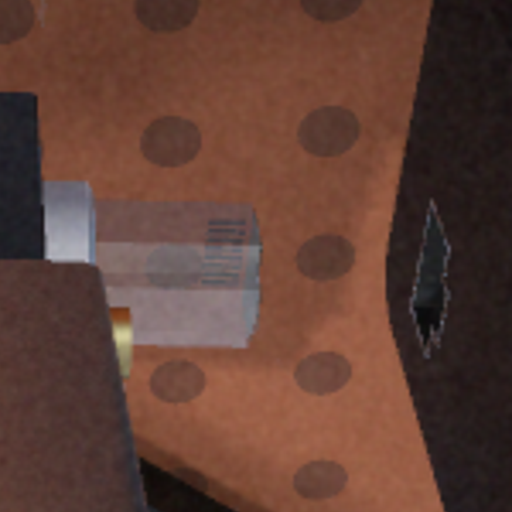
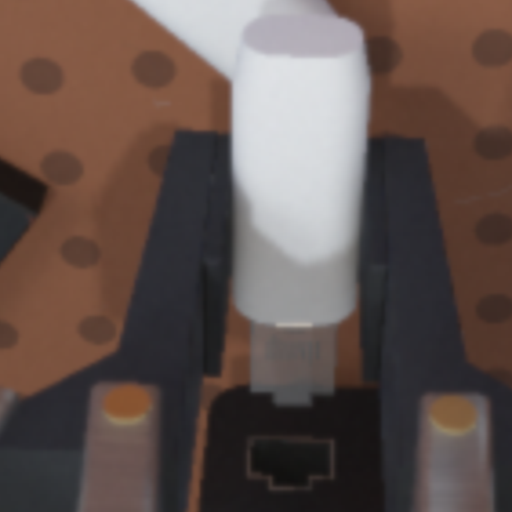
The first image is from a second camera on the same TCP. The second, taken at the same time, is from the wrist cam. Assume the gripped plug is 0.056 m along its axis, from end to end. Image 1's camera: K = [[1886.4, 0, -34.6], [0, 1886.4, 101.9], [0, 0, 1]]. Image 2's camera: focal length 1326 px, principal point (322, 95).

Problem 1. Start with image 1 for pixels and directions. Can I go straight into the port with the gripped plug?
Yes. It's lined up and straight, so push it straight in.
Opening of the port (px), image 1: (429, 278)
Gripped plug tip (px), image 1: (252, 275)
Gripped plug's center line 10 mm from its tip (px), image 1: (143, 273)
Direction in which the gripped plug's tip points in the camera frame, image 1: [1.00, 0.02, 0.01]
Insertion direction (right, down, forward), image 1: [1.00, 0.03, 0.01]
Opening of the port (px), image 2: (290, 457)
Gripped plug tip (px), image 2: (292, 378)
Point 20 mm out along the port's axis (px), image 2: (293, 358)
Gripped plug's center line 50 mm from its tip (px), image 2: (301, 78)
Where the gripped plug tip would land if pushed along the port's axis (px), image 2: (290, 458)
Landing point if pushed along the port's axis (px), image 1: (429, 280)
